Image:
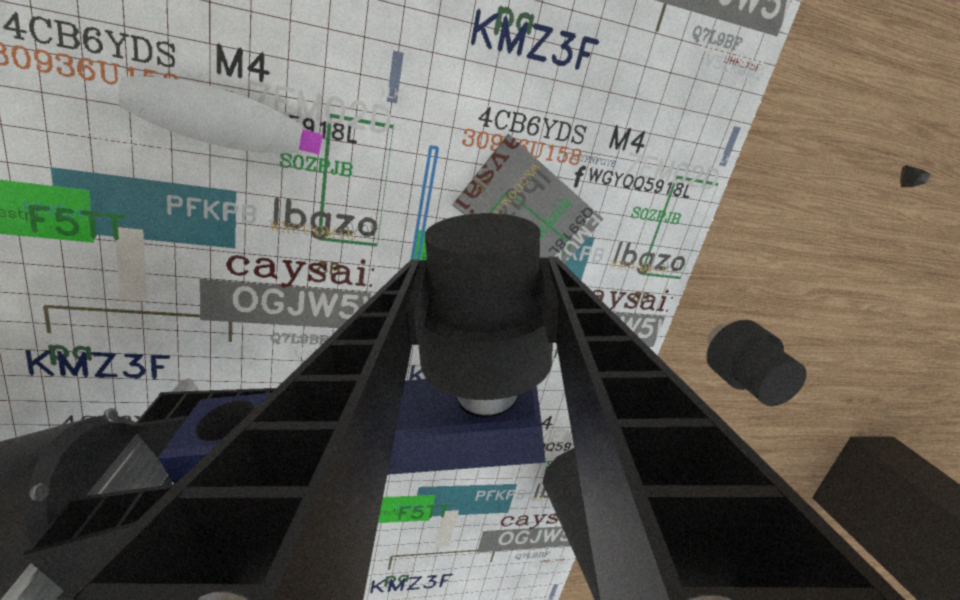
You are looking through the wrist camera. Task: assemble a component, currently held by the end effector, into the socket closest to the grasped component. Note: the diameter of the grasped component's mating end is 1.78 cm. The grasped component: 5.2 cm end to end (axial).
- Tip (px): (487, 395)
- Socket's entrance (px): (487, 396)
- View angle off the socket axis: 50°
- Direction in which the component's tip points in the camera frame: [0.04, 0.89, 0.46]
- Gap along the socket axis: 2.1 mm
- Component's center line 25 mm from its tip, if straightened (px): (475, 325)
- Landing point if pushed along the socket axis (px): (487, 400)
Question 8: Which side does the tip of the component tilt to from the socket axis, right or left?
Left
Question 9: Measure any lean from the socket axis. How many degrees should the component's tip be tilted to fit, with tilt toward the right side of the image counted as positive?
6°
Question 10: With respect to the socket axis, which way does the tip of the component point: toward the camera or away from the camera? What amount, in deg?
1° toward
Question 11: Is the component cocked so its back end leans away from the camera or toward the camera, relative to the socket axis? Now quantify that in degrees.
1° away
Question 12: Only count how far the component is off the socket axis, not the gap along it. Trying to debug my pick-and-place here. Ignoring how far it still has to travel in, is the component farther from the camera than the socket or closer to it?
Closer
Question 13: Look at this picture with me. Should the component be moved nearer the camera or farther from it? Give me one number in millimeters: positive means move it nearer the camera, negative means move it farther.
-2.0 mm
